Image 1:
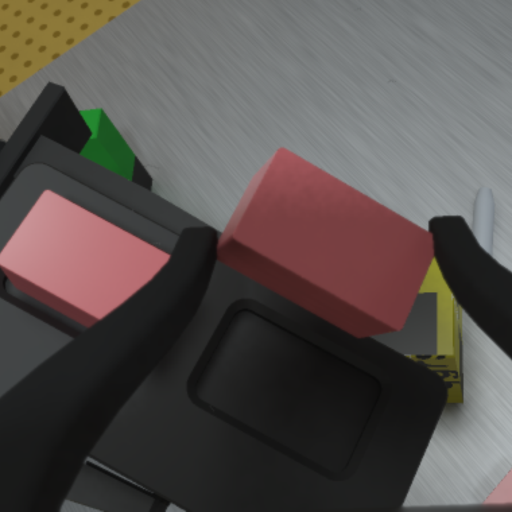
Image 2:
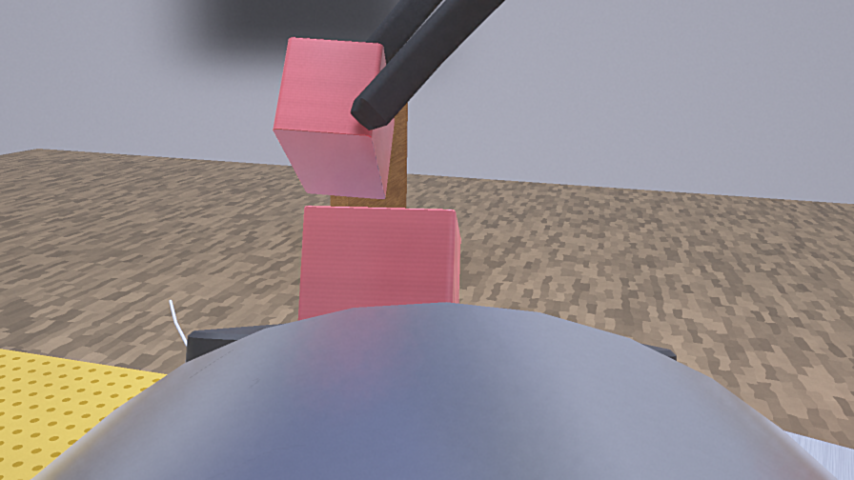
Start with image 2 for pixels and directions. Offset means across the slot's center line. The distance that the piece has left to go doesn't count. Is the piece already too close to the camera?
Yes

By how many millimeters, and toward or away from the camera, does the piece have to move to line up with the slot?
7.2 mm away from the camera.

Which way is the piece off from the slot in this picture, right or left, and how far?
Left, 19.6 mm

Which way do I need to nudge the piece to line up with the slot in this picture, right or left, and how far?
Right, 19.6 mm

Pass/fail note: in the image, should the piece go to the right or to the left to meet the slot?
To the right

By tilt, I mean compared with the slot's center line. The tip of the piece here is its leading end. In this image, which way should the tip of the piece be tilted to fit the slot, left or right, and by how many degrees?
Right, 4.1 degrees

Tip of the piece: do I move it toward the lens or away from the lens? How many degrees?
Away from the lens, 10.9°

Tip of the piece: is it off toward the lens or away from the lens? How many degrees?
Toward the lens, 10.9°

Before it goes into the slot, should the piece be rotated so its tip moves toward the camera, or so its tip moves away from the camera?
It should be rotated so its tip moves away from the camera.
